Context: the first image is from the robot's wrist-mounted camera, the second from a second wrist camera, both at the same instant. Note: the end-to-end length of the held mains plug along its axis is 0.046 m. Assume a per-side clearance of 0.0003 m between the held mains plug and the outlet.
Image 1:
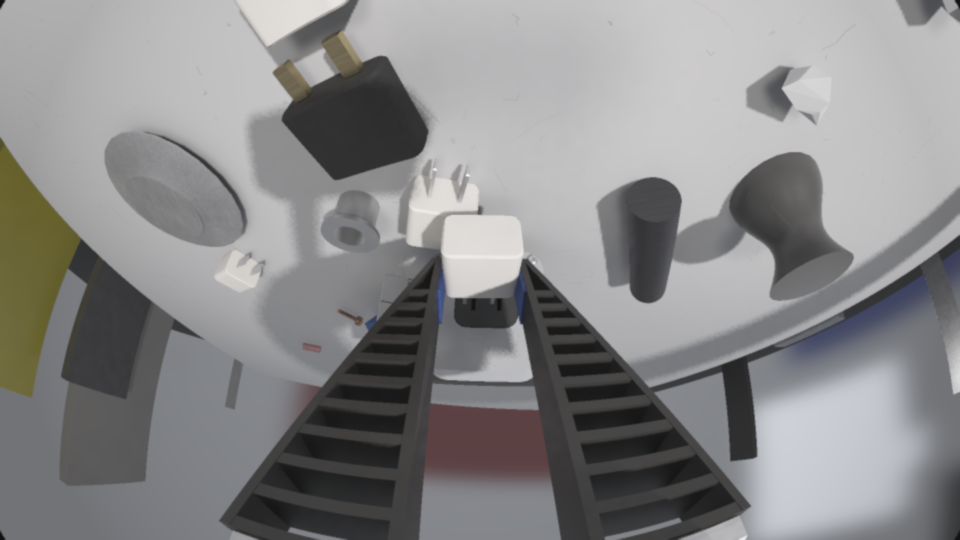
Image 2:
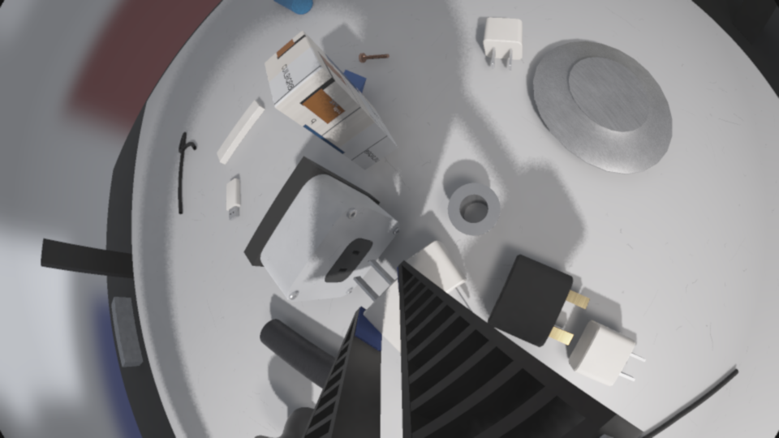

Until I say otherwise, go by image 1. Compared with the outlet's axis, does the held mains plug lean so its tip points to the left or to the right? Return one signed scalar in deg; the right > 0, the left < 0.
-5
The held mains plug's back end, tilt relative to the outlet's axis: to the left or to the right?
Right
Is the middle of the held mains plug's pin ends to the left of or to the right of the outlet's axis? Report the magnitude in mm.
Left, 4 mm
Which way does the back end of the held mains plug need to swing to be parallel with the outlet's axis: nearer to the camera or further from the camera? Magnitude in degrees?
Nearer, 6 degrees
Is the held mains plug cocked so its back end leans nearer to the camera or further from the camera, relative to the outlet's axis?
Further
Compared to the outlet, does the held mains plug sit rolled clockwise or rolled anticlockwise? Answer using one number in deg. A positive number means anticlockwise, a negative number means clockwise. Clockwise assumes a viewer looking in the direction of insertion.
+3
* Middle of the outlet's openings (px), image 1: (486, 303)
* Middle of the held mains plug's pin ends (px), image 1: (478, 298)
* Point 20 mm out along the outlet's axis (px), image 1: (484, 286)
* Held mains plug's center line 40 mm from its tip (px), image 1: (481, 244)
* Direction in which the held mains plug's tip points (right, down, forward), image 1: [-0.03, 0.57, 0.82]
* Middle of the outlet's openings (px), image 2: (349, 261)
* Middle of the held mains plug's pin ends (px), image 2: (363, 268)
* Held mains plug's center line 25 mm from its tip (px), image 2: (396, 303)
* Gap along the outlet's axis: 10 mm
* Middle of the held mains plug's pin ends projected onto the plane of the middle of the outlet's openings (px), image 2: (351, 256)
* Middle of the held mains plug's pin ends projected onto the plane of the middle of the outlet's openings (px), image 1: (479, 306)
